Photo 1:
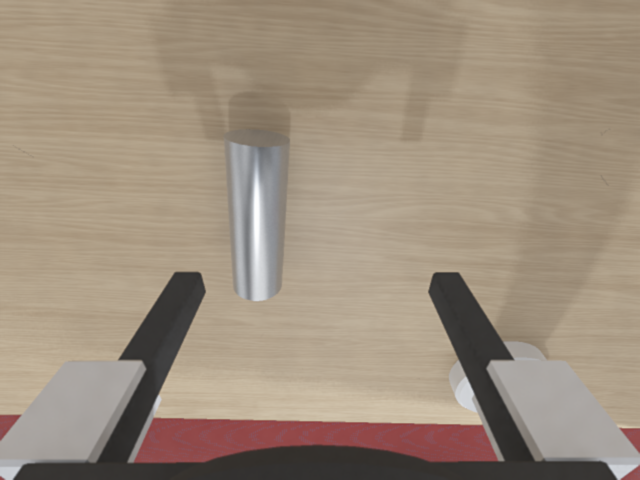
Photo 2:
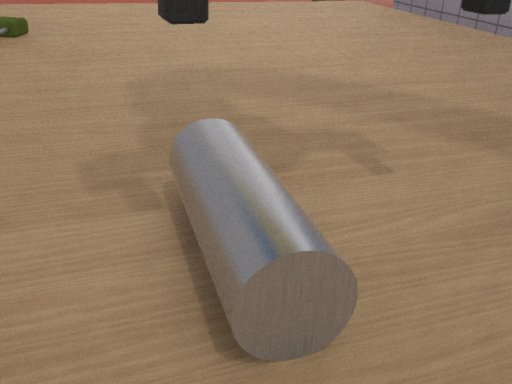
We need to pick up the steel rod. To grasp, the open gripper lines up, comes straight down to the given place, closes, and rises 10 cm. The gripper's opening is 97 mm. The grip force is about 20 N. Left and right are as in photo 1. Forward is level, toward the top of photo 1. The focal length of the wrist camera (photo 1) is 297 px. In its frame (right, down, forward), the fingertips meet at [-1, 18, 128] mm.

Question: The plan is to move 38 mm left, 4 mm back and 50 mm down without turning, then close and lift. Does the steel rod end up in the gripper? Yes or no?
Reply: No
